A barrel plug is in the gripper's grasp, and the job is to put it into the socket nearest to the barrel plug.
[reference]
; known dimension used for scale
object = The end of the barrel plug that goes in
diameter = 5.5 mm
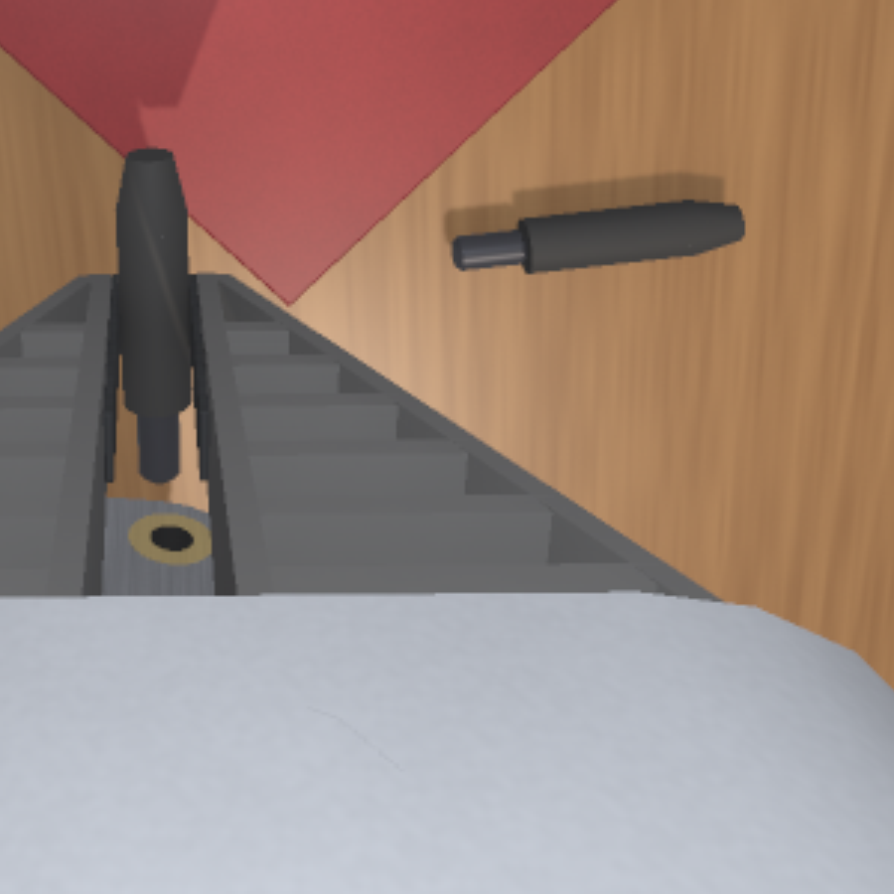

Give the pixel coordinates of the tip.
(159, 476)
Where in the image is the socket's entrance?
(171, 538)
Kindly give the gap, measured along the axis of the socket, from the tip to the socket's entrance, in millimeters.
9.3 mm
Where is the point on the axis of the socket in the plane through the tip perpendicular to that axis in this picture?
(178, 477)
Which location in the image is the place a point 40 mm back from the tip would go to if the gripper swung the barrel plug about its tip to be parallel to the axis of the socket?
(191, 187)
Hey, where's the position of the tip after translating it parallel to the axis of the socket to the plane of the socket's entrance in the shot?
(153, 536)
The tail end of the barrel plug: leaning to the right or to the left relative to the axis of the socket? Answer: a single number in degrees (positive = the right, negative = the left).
-7
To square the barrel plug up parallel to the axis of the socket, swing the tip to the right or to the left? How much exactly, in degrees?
Left, 7°
